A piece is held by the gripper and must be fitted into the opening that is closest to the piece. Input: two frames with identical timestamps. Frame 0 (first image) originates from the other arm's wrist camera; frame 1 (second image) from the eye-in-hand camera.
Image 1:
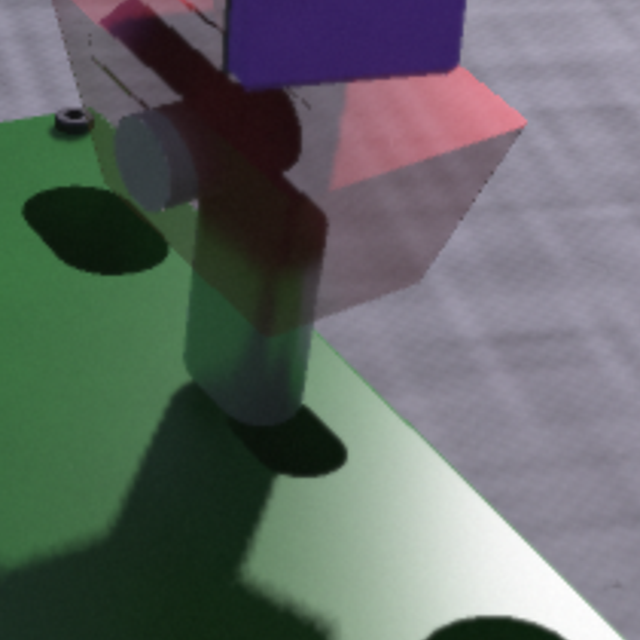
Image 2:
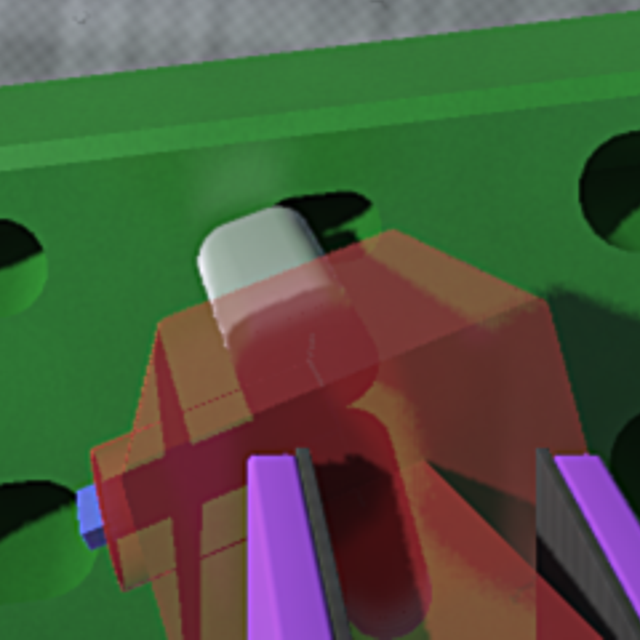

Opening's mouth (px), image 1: (287, 436)
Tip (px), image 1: (242, 383)
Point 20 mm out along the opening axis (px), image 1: (298, 241)
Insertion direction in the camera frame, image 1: [-0.10, 0.80, 0.59]
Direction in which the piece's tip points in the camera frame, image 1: [-0.17, 0.70, 0.69]
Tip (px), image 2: (253, 247)
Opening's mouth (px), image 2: (321, 229)
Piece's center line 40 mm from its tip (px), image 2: (400, 568)
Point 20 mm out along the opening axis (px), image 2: (362, 352)
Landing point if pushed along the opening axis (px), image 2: (252, 241)
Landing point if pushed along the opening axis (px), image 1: (241, 393)
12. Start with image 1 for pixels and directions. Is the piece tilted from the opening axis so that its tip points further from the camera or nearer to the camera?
Further
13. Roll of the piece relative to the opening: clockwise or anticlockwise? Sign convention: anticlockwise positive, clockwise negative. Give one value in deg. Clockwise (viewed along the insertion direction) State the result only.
+9
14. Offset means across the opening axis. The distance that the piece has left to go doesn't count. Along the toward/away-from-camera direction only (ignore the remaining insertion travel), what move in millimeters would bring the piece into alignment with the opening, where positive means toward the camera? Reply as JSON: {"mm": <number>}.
{"mm": 6.9}
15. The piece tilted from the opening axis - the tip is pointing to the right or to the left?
Left
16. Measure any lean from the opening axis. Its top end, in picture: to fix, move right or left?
left
